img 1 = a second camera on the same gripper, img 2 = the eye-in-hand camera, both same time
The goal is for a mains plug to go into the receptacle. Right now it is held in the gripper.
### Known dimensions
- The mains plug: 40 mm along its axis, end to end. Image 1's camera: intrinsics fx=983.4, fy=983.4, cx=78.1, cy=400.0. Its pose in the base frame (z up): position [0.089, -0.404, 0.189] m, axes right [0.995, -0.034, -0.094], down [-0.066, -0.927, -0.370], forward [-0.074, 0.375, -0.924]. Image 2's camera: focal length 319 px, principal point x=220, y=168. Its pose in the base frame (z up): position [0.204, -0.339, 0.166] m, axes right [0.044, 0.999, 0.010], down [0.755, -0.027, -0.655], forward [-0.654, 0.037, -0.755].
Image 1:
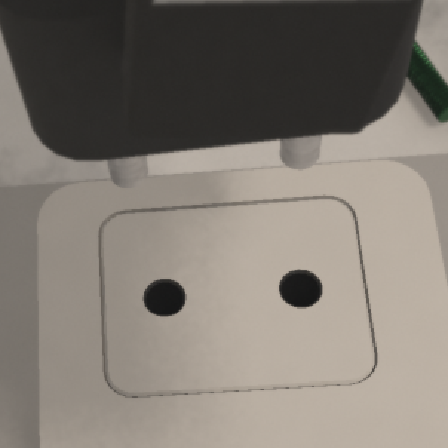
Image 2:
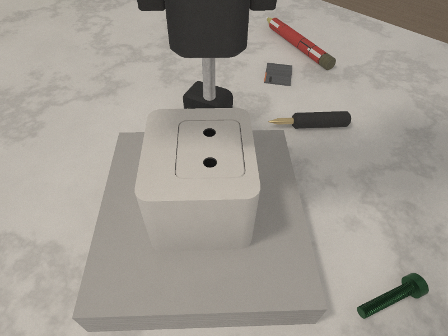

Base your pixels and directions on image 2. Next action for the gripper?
Tilt the mains plug's tail end 3.6 degrees toward the viewer, pivoting on its leading end. Move the mains plug 3.6 mm toward the viewer. Then push it straight in.

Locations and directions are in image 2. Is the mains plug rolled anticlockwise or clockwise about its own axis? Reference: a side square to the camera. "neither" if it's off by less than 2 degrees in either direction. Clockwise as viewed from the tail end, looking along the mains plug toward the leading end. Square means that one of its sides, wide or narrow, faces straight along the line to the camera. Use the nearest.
neither
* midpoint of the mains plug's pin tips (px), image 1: x=213, y=165
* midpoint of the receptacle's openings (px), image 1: x=232, y=293
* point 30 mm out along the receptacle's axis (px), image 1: x=245, y=167
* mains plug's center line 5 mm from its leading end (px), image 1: x=212, y=138
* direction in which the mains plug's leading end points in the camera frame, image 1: [0.16, 0.36, 0.92]
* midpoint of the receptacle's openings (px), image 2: x=209, y=146
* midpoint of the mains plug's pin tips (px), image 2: x=209, y=84
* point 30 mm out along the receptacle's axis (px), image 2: x=208, y=90
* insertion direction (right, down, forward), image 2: [-0.01, 0.66, 0.76]
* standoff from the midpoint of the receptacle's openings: 30.4 mm
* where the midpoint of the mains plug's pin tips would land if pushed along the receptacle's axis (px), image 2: x=210, y=141
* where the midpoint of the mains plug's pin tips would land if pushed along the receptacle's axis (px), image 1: x=206, y=292

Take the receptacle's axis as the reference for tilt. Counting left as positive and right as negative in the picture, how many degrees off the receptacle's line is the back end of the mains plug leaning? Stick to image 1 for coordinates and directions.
3.5°

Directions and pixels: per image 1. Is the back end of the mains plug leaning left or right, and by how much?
Left, 3.5°
